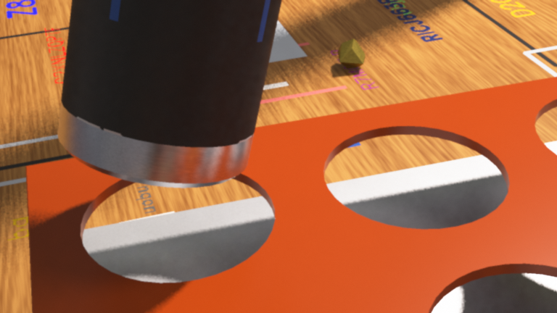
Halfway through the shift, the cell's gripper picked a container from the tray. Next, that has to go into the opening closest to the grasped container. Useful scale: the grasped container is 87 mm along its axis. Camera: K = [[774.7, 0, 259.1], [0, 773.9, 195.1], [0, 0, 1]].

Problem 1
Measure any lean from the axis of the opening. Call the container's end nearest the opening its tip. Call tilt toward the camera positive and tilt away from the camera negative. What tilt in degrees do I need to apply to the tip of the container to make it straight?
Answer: -11°

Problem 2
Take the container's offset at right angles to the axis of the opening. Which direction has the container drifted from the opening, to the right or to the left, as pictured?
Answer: It has drifted to the left.

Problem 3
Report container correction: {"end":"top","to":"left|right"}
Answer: {"end":"top","to":"left"}

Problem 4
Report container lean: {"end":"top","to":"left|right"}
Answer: {"end":"top","to":"right"}
